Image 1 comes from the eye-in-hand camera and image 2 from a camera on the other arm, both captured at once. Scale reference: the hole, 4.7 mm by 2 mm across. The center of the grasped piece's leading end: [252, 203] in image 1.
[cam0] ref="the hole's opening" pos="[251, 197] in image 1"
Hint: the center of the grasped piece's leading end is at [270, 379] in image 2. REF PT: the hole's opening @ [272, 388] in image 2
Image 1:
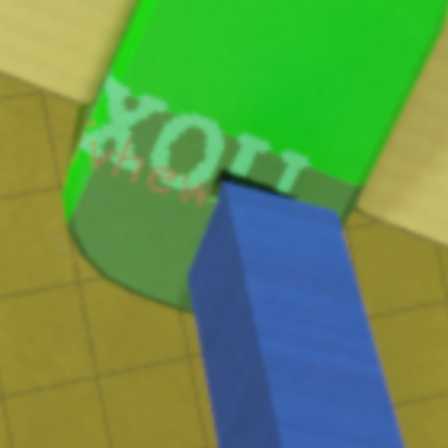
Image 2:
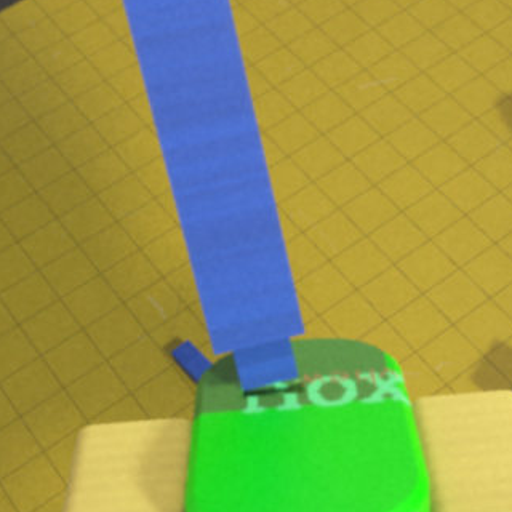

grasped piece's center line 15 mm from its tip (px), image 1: [284, 340]
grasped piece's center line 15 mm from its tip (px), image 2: [227, 203]
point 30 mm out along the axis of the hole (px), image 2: [241, 11]
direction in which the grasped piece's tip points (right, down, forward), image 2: [0.18, 0.92, 0.34]
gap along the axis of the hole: 0.8 mm
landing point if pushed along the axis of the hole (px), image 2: [270, 388]
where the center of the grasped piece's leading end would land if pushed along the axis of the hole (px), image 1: [252, 198]
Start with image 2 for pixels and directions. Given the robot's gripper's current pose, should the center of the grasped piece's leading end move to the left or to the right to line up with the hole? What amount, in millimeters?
0.1 mm right
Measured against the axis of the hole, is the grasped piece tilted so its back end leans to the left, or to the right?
left
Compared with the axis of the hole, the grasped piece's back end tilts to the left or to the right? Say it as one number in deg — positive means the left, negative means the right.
+8
